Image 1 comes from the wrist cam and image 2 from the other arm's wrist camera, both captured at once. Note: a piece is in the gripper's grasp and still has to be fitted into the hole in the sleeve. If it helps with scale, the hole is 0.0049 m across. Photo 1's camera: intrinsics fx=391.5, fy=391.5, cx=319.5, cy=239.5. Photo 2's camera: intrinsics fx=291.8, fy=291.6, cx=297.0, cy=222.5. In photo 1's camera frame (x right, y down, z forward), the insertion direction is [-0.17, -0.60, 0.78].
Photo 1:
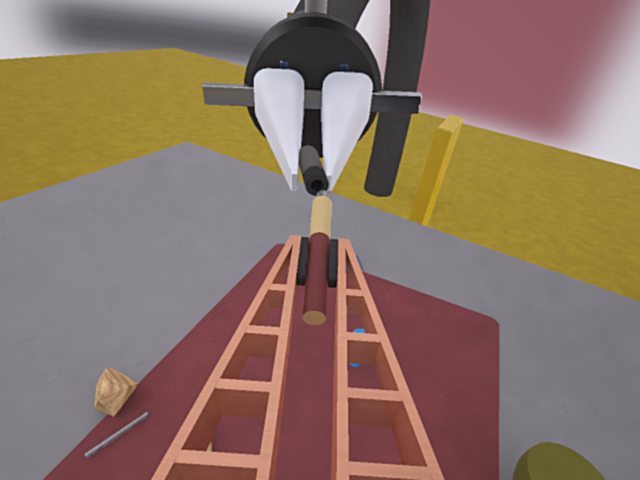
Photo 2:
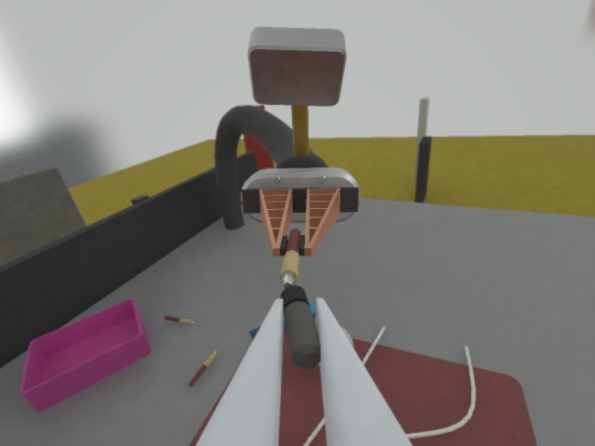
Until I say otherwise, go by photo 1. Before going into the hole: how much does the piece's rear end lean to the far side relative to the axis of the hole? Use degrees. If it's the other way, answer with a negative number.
+1
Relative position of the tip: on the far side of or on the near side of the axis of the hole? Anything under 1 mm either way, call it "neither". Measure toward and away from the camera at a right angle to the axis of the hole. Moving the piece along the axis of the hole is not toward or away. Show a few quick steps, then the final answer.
Photo 1: tip at (322, 193), hole at (317, 185)
Photo 2: tip at (287, 286), hole at (293, 296)
Let g be the gap along the axis, d the offset away from photo 1's camera, and s the offset to the right in photo 1
s ≈ 1.0 mm
In photo 1 it looks 3.3 mm out along the axis: 0.51 g + 0.86 d - 0.01 s = 3.3
In photo 2 it looks 3.8 mm out along the axis: 0.62 g - 0.69 d + 0.38 s = 3.8
Solving: g = 5.9 mm, d = 0.3 mm
=> neither
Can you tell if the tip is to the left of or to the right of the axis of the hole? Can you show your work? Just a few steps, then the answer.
Tip at (322, 193), hole at (317, 185)
Gap along the axis ≈ 5.9 mm
Pushed straight in, it lands at (320, 185)
Its miss has a component of 2.7 px right
Scale that way ≈ 2.73 px/mm
Offset = 2.7 / 2.73 = 1.0 mm
=> Right
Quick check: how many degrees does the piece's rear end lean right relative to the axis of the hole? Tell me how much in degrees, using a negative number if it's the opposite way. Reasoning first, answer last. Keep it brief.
Tip at (322, 193)
50 mm back along its center line: (315, 305)
If it were straight, that would be at (357, 292)
The difference has a component of 44.2 px left
At about 3.89 px/mm, that's 44.2 / 3.89 = 11.4 mm
Its rear end leans asin(11.4 / 50) = 13° that way, so its tip points right
=> -13
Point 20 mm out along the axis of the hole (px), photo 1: (327, 215)
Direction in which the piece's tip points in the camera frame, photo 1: [0.05, -0.67, 0.74]
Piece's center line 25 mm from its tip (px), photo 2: (292, 256)
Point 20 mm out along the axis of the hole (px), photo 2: (285, 265)
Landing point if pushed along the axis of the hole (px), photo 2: (290, 296)
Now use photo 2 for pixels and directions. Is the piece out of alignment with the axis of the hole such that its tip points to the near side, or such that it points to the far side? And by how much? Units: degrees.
7 degrees to the near side
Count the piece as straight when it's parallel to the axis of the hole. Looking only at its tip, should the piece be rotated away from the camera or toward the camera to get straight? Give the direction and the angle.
Away from the camera, 7°
